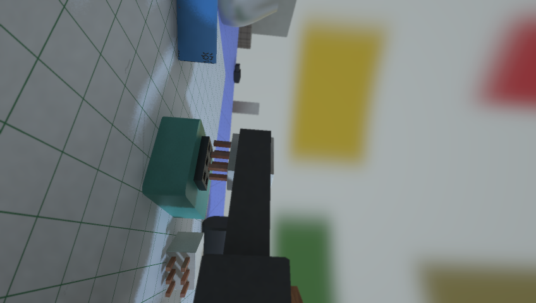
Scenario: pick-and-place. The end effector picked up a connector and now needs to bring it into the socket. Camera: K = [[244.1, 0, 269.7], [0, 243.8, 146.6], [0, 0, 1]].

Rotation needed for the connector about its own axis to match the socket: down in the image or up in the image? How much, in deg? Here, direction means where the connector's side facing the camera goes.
Down, 15.3°

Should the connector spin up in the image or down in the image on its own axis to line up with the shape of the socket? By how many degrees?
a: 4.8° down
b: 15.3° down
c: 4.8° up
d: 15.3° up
b

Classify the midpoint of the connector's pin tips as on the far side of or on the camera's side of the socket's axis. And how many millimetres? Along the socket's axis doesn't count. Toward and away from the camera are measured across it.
Hard to tell from this view: somewhere between 10 mm to the camera's side and 3 mm to the far side. I'd look again from closer, or from another side.

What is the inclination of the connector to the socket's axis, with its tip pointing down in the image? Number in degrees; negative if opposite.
-1.2

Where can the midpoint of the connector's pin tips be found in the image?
(211, 159)

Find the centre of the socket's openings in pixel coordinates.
(208, 164)

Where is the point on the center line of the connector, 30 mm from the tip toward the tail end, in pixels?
(268, 164)

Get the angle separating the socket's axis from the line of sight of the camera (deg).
79.8°

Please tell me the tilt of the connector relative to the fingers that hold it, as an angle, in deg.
90.4°

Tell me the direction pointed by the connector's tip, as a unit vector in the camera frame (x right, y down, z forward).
[-0.99, -0.10, -0.10]

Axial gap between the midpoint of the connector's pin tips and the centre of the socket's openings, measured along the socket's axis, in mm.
2 mm

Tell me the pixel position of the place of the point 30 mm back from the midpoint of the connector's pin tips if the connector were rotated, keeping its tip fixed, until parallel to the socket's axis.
(268, 163)

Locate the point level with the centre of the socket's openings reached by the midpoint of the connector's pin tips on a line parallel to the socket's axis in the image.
(207, 159)
